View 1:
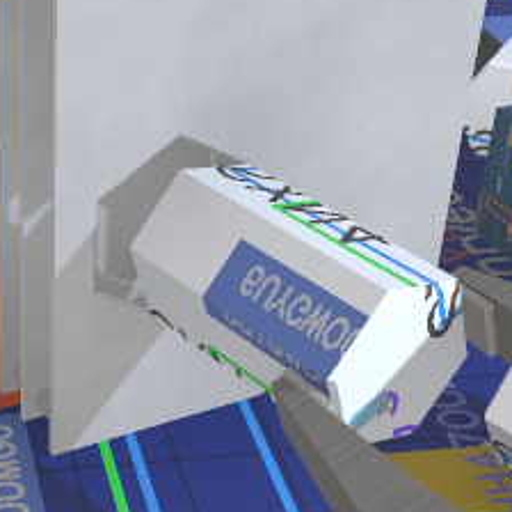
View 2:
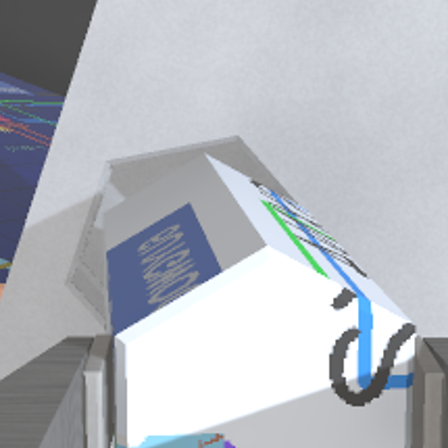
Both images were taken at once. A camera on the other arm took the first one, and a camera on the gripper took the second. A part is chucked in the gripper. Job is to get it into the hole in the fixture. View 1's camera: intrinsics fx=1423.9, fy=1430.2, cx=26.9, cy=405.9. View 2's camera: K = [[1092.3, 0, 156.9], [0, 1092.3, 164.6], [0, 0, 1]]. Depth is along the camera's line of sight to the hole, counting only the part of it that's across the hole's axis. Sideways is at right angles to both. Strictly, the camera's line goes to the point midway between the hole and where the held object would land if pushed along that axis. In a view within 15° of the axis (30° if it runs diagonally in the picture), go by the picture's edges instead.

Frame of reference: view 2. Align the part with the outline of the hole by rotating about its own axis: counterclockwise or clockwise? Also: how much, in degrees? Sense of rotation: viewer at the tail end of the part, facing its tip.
19° clockwise
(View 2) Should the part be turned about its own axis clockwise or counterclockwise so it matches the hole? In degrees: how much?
19° clockwise
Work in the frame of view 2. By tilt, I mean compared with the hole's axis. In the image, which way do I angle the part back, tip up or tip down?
Tip down
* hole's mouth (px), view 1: (174, 230)
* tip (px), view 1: (195, 237)
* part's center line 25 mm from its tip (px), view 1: (267, 282)
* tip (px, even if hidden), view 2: (203, 265)
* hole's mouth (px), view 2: (194, 260)
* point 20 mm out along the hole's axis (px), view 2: (192, 288)
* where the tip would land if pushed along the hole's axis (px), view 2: (203, 256)
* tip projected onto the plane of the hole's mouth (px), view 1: (179, 224)
